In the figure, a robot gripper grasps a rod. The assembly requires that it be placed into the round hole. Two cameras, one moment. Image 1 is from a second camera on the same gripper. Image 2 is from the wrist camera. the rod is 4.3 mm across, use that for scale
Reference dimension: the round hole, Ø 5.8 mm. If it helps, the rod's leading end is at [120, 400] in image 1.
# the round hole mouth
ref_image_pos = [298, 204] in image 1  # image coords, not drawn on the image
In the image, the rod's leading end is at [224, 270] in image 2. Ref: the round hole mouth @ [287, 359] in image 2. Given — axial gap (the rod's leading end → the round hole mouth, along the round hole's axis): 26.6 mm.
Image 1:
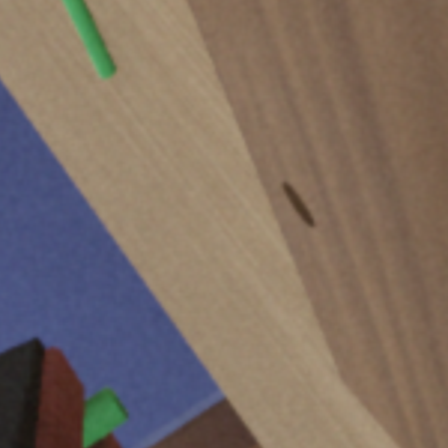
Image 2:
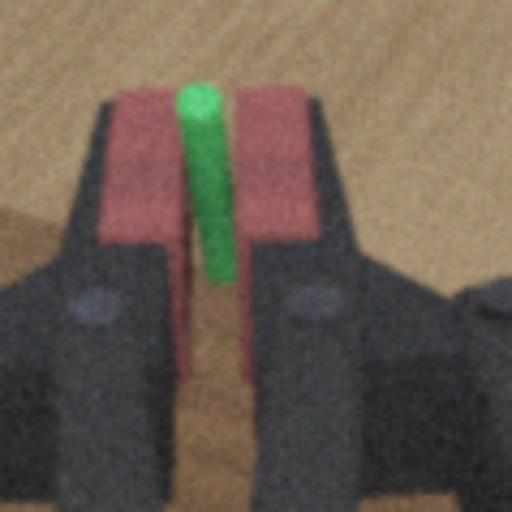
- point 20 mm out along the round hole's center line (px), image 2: [277, 271]

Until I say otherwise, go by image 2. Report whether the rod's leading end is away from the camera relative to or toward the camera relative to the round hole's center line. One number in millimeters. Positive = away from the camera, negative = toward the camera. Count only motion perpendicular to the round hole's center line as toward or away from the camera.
-3.4

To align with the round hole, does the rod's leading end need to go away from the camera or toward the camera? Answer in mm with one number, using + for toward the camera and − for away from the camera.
-3.4
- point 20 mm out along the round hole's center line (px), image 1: [137, 314]
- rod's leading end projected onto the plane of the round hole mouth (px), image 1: [335, 257]
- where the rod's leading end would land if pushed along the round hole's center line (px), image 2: [243, 389]

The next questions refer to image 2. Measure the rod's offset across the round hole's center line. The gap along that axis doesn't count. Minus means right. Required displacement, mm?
-5.7 mm

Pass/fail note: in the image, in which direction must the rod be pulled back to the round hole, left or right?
Right
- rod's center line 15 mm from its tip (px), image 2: [211, 186]

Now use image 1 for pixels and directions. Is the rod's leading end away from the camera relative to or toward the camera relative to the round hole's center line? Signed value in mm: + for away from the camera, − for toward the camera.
-0.7
